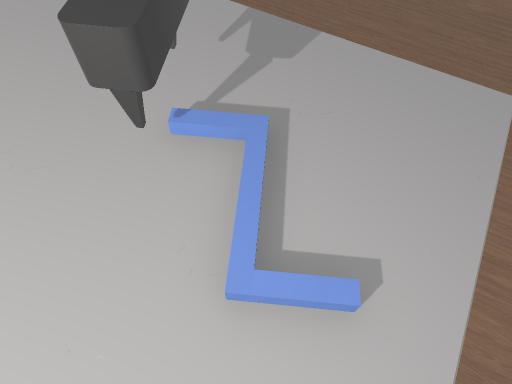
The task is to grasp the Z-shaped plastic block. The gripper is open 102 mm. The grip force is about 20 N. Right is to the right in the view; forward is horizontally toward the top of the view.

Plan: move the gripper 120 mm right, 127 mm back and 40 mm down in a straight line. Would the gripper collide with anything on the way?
Yes
